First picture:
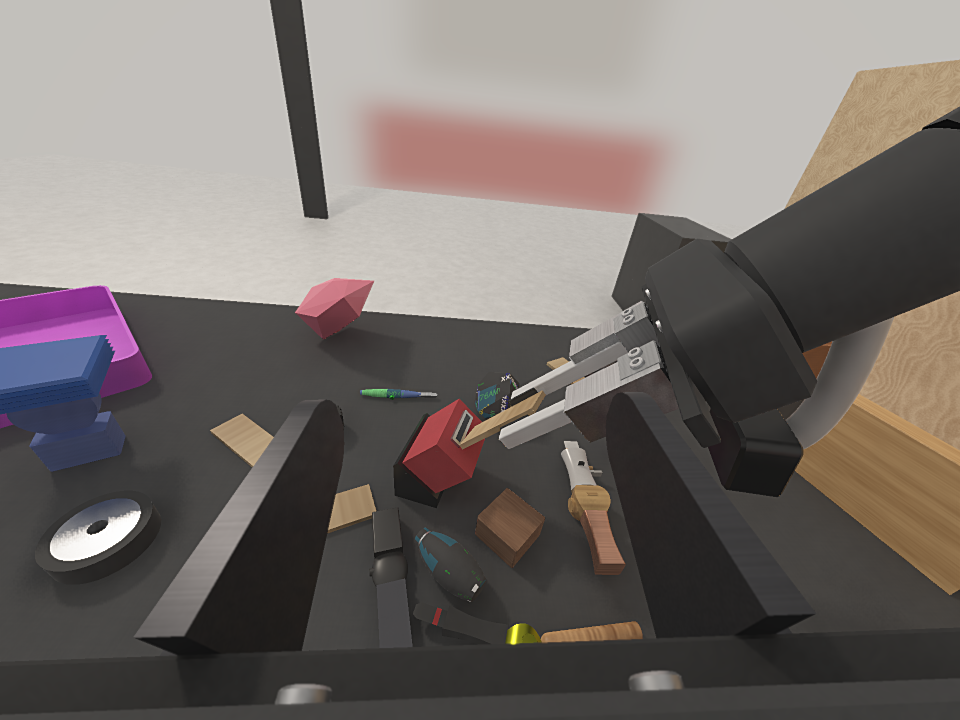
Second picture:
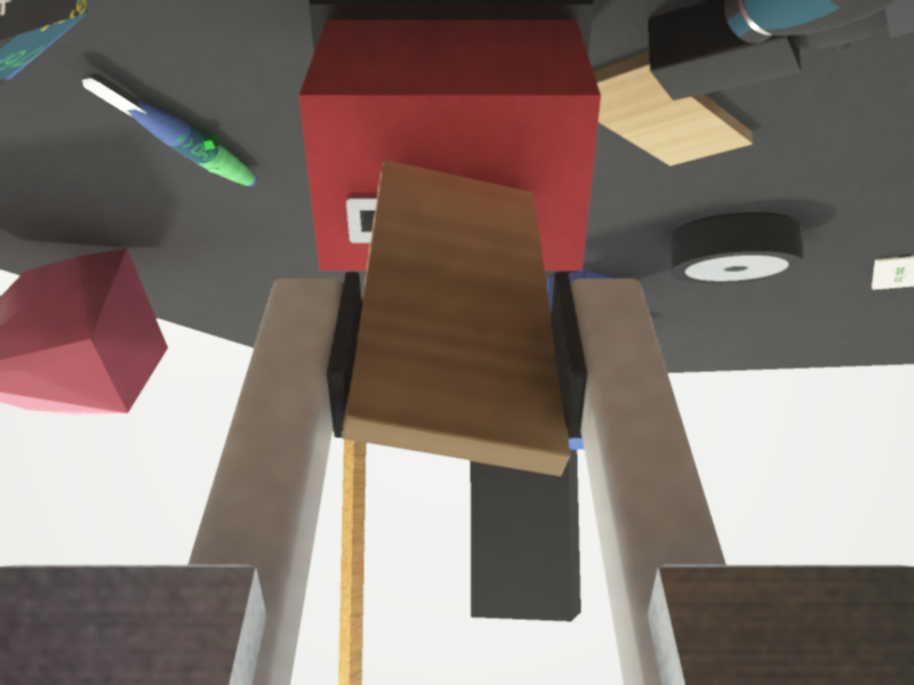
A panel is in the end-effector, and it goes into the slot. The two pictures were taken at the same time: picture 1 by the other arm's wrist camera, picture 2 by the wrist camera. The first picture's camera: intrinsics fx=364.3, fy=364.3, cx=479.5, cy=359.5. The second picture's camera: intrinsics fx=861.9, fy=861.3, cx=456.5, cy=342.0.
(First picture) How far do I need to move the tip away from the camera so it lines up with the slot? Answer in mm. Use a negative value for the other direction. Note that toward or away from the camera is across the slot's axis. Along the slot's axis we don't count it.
-0.1
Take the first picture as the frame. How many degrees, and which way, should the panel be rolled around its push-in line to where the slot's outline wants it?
14° counterclockwise.
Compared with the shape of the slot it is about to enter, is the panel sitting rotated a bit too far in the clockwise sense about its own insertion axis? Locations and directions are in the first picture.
Yes
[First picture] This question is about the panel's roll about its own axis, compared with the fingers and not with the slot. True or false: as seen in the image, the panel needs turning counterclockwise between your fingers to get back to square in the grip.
True
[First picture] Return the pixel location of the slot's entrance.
[463, 427]
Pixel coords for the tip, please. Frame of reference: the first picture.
[468, 437]
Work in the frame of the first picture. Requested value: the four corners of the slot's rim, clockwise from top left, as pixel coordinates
[466, 413], [470, 417], [459, 442], [455, 438]
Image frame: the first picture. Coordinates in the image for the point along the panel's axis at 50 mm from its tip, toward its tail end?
[532, 404]
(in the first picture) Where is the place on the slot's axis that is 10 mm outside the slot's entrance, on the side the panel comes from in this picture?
[474, 421]
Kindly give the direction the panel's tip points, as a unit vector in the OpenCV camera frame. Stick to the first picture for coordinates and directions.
[-0.71, 0.47, 0.52]
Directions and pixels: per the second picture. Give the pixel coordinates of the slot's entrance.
[436, 221]
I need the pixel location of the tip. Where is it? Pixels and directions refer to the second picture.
[456, 185]
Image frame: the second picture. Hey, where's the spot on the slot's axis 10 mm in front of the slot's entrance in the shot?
[435, 256]
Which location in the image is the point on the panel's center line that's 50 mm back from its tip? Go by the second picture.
[456, 416]
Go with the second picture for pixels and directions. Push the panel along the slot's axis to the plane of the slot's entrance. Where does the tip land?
[456, 184]
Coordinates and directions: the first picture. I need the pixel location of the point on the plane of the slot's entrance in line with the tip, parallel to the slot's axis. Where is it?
[468, 437]
